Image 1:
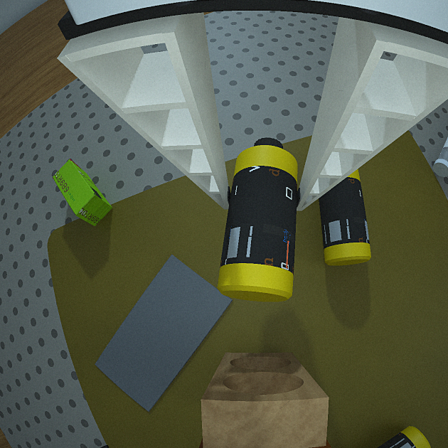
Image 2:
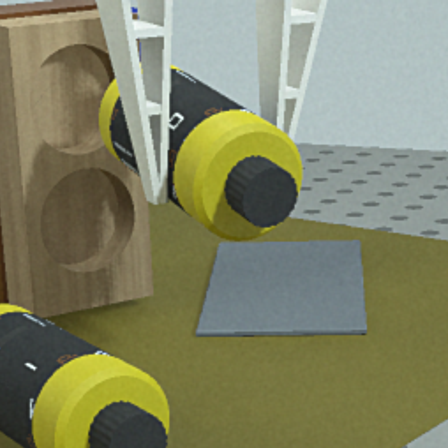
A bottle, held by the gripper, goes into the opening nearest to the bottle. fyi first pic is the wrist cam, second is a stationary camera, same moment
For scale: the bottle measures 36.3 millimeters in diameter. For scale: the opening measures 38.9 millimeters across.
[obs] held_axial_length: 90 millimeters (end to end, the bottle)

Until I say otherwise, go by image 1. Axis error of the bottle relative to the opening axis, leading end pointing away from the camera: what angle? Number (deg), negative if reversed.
-7.5

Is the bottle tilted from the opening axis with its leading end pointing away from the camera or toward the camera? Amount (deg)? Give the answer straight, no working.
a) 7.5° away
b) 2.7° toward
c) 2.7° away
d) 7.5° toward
d

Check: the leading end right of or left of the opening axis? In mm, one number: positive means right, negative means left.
-4.5
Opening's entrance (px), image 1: (263, 381)
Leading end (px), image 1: (254, 296)
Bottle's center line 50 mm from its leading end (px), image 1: (263, 204)
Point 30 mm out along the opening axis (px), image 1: (263, 322)
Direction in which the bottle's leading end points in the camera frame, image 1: [-0.09, 0.91, -0.40]
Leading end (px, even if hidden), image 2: (146, 113)
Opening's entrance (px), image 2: (79, 99)
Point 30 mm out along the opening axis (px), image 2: (117, 110)
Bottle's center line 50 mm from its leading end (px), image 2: (210, 156)
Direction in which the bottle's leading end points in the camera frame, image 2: [-0.43, -0.44, 0.79]
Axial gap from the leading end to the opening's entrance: 42.6 mm
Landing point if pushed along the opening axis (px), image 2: (90, 97)
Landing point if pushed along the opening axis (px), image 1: (254, 381)

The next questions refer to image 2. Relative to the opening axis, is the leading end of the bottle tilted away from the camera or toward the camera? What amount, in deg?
Away, 2.4°

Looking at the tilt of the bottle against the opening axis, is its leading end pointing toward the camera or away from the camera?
Away
